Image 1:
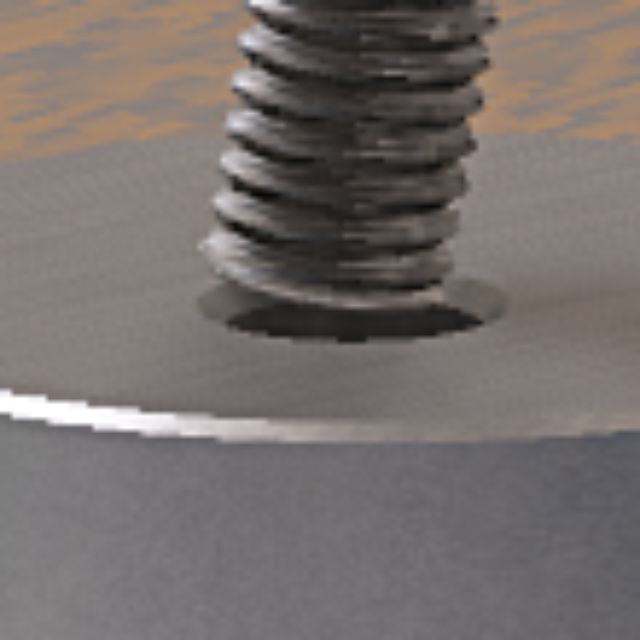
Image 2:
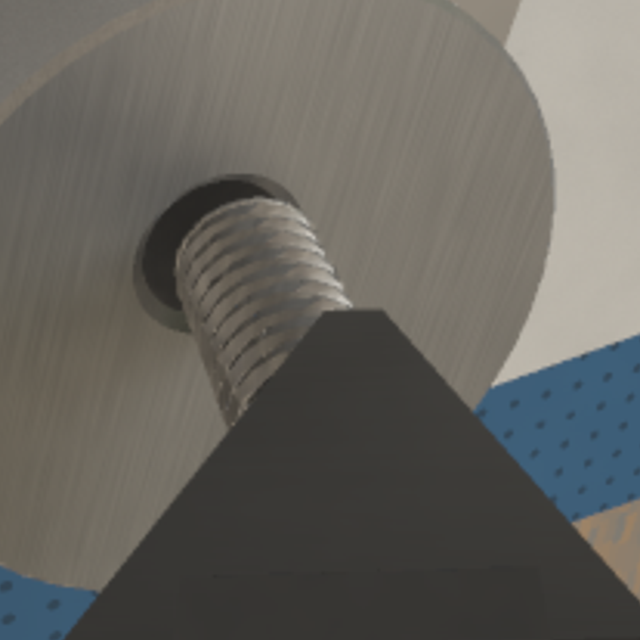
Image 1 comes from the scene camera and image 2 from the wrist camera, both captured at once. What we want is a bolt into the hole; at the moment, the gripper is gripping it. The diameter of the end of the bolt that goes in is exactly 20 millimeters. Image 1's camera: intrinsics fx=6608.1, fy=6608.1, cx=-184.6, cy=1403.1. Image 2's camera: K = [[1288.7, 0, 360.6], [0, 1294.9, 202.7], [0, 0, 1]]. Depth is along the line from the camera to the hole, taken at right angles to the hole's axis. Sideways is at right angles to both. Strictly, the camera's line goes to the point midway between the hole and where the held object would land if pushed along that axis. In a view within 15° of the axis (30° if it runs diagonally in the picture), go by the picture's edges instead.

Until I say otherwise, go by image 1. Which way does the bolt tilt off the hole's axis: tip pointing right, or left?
Left

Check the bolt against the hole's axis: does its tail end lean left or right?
Right

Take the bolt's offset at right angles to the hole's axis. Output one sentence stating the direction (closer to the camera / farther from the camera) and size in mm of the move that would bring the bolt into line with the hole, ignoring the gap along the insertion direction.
Move it 1 mm closer to the camera.
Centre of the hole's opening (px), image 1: (353, 303)
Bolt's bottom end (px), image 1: (323, 278)
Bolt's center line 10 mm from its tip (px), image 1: (345, 152)
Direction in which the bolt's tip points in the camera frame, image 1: [-0.14, 0.90, 0.41]
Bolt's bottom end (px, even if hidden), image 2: (245, 255)
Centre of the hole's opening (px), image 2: (221, 255)
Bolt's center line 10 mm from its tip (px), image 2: (266, 304)
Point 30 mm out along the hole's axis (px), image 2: (323, 391)
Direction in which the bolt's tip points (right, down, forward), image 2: [-0.33, -0.57, 0.75]
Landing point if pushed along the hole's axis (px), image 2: (240, 249)
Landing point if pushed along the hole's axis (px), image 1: (323, 299)

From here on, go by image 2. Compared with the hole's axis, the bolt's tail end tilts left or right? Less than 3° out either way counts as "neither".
Left

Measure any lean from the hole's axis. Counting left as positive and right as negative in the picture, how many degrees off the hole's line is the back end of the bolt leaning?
9°

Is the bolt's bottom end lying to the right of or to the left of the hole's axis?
Right

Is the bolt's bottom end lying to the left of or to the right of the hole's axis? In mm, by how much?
Right, 2 mm
